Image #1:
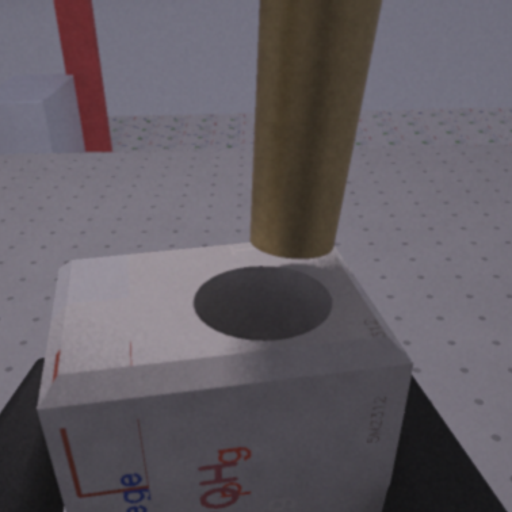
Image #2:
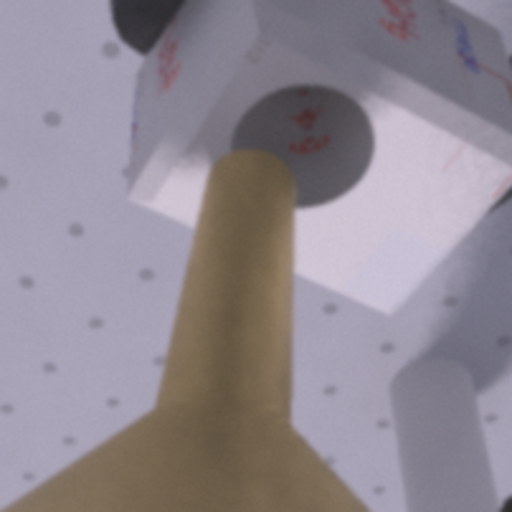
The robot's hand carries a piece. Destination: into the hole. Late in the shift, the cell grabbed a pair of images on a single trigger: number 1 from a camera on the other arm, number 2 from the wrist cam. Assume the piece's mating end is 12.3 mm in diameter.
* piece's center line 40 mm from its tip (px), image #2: (216, 468)
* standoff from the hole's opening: 4.9 mm
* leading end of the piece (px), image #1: (291, 241)
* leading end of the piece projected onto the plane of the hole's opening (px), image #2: (249, 161)
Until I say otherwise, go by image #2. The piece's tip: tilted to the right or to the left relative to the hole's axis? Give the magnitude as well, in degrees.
right, 6 degrees
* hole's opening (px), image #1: (262, 299)
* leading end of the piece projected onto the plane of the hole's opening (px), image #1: (290, 277)
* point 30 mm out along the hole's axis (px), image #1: (265, 5)
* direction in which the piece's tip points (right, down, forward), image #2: [0.11, -0.75, 0.65]
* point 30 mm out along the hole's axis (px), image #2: (322, 335)
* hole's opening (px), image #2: (302, 149)
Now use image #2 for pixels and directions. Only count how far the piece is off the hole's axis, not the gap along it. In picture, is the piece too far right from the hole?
No
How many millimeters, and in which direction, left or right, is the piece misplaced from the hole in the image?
6.0 mm, left
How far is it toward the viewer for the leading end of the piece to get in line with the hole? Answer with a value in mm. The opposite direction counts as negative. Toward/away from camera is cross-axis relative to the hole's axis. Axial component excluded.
0.9
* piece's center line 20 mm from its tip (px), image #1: (313, 55)
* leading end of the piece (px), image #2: (250, 188)
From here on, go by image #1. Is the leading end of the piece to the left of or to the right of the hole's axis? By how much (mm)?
right, 3.2 mm
